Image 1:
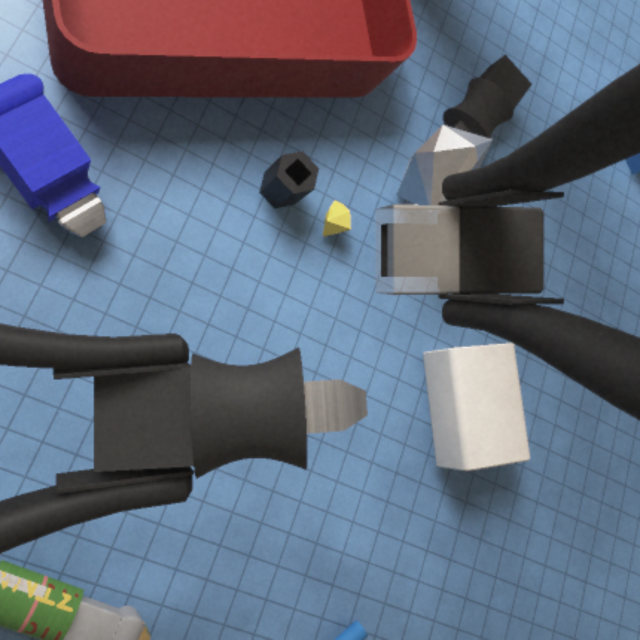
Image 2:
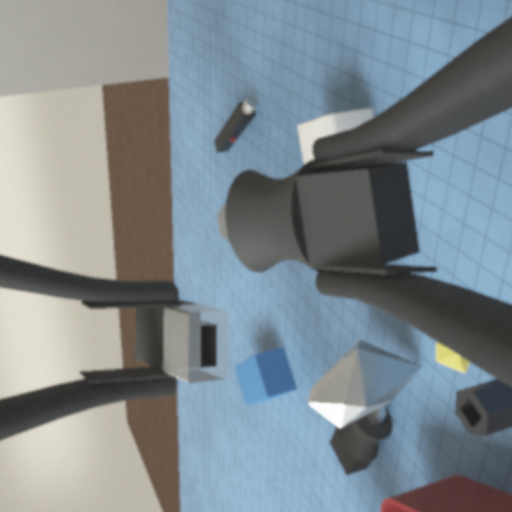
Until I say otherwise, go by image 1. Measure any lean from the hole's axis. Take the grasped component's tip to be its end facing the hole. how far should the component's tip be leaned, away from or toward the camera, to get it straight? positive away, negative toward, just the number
+7°
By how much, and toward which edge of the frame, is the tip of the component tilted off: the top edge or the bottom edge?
2° toward the top edge
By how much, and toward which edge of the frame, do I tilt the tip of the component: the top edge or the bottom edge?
2° toward the bottom edge
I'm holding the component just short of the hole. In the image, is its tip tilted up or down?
Up
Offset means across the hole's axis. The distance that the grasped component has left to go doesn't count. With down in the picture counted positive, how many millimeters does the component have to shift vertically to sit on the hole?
-41.2 mm
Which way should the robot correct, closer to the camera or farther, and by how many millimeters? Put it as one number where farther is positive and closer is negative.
-5.2 mm
